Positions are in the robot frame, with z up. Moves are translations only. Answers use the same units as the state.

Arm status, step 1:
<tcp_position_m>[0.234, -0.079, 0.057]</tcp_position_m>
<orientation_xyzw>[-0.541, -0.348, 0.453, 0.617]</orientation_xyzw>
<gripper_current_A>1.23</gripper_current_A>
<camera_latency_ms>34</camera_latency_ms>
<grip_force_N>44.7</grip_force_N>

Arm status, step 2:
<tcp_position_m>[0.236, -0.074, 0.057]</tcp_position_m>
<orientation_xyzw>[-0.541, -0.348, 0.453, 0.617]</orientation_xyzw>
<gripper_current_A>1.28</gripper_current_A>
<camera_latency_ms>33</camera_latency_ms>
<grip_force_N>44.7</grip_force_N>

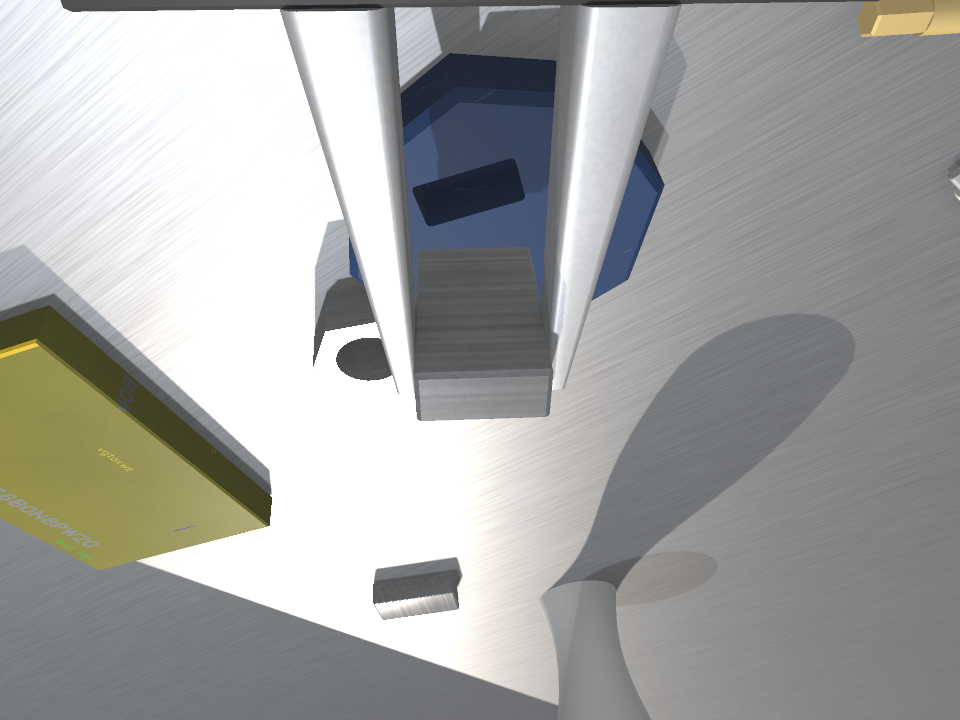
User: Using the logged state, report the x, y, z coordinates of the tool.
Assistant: [0.236, -0.074, 0.057]
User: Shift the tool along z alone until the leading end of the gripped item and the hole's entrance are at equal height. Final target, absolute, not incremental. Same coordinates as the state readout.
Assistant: [0.236, -0.074, 0.038]
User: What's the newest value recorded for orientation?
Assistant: [-0.541, -0.348, 0.453, 0.617]
